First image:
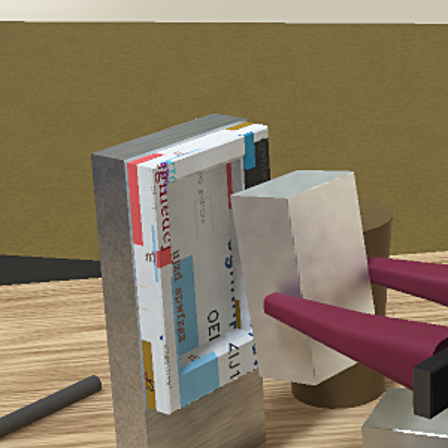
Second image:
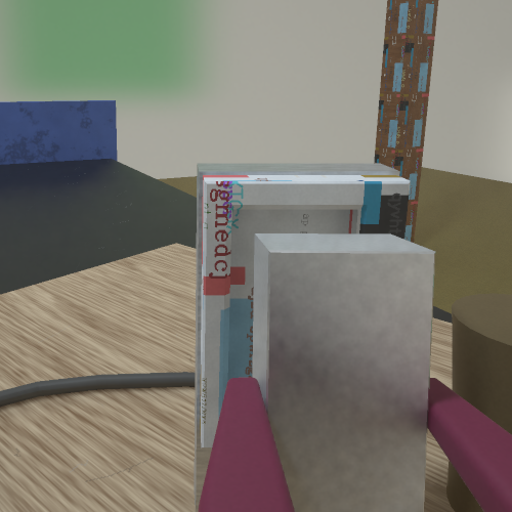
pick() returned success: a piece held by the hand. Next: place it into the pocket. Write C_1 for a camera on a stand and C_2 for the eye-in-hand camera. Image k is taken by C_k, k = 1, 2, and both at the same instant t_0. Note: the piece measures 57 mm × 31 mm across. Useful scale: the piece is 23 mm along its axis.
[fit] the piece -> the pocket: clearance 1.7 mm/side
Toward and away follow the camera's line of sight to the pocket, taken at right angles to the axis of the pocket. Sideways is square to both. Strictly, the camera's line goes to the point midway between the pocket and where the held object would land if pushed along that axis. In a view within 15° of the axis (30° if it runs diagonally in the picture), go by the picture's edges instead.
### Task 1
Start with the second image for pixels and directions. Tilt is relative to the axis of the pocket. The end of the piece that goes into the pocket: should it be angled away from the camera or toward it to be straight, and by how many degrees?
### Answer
Toward the camera, 7.7°

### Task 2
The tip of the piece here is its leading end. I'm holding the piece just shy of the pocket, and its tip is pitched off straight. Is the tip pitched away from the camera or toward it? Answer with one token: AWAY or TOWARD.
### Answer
AWAY

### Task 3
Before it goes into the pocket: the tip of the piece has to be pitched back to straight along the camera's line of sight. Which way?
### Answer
Toward the lens

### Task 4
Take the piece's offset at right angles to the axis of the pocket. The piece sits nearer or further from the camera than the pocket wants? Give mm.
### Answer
Nearer, 1.3 mm.

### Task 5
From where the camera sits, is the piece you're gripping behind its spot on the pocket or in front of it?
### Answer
In front

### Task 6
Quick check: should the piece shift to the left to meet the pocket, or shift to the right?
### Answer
It should shift to the left.
